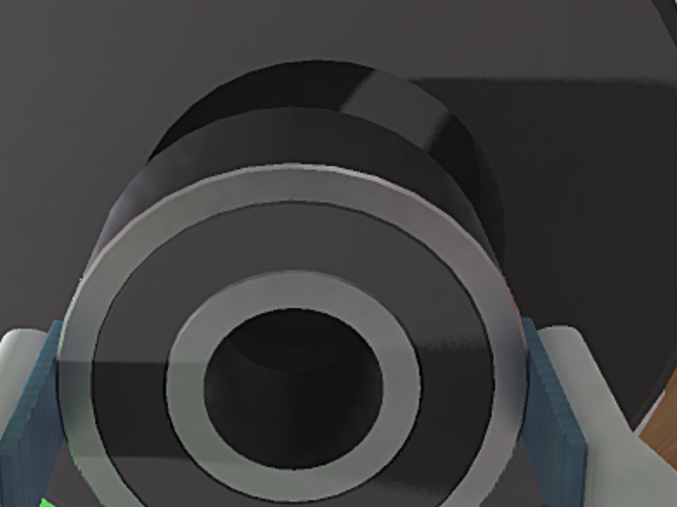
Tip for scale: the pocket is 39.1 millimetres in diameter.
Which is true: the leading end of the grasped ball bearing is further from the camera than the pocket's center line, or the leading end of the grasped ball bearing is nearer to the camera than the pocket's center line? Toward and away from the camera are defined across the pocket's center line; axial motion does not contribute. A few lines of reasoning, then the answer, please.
Leading end at [293, 302], pocket at [317, 245]
Gap along the axis ≈ 11.1 mm
Pushed straight in, it lands at [293, 260]
Its miss has a component of 14.5 px further from the camera
Scale that way ≈ 9.08 px/mm
Offset = 14.5 / 9.08 = 1.6 mm
Final answer: further

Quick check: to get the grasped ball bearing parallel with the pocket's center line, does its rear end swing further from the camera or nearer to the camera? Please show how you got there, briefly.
If it were straight, the grasped ball bearing would be seen about 23° from end-on
It's seen about 25° from end-on
Its rear end leans 25 - 23 = 2° further from the camera, so its leading end points nearer to the camera
Final answer: nearer
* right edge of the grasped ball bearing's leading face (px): [495, 295]
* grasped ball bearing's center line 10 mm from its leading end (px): [293, 351]
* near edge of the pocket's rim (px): [312, 60]
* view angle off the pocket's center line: 20°
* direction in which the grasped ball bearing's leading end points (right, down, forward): [-0.02, -0.28, 0.96]
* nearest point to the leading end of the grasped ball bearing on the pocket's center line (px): [320, 286]
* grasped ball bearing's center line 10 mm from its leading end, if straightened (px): [293, 348]
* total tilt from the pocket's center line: 2°
